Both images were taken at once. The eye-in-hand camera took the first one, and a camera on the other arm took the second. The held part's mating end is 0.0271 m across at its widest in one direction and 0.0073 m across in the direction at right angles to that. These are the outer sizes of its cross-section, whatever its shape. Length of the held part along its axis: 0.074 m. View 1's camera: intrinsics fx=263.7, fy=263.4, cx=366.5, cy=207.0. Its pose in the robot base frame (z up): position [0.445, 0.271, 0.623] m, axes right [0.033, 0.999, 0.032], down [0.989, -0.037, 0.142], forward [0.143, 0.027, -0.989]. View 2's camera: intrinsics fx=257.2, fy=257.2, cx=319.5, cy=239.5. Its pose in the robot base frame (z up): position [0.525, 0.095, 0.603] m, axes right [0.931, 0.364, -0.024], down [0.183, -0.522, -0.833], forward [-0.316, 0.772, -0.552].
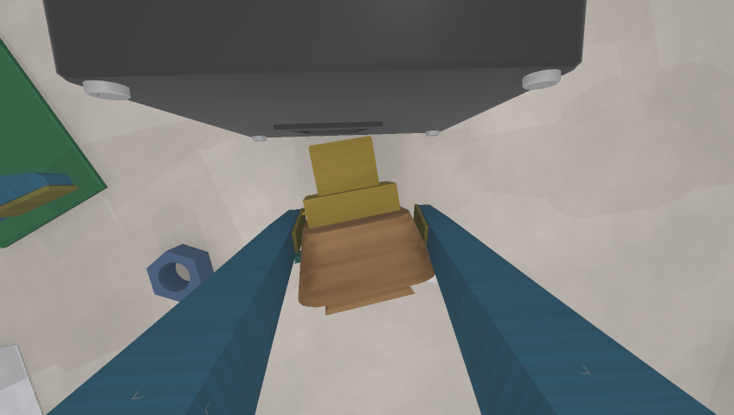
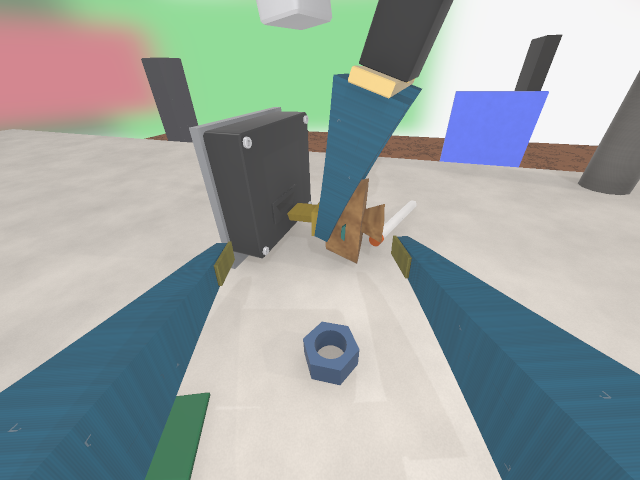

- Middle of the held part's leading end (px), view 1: [339, 141]
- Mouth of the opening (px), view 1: [330, 131]
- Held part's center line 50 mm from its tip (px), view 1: [359, 249]
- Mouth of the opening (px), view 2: [286, 203]
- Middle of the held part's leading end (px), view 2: [292, 212]
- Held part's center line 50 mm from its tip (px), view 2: [352, 218]
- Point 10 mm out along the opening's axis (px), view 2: [298, 205]
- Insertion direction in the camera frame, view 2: [-0.93, -0.18, 0.32]
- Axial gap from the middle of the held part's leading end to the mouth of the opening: 3.0 mm
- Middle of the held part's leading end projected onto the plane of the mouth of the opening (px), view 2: [289, 211]
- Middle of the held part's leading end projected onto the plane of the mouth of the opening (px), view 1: [339, 134]
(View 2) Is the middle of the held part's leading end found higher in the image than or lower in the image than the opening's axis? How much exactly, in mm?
Lower, 6.0 mm
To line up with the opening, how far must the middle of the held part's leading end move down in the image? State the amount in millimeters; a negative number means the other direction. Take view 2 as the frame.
-6.0
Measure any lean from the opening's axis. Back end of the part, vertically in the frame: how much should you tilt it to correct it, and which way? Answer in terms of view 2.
3°, down
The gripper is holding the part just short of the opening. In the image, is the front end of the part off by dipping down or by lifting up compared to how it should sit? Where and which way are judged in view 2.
down
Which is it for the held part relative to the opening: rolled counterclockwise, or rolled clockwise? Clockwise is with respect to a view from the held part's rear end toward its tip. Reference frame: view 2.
Clockwise
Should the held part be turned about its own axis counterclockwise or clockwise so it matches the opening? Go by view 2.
Counterclockwise
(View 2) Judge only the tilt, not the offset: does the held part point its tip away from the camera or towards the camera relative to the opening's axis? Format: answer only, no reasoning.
Towards
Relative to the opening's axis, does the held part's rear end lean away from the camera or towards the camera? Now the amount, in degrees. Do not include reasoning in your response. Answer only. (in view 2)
Away, 8 degrees
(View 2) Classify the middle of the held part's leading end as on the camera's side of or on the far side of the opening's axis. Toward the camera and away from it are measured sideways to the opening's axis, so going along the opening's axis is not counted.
Far side
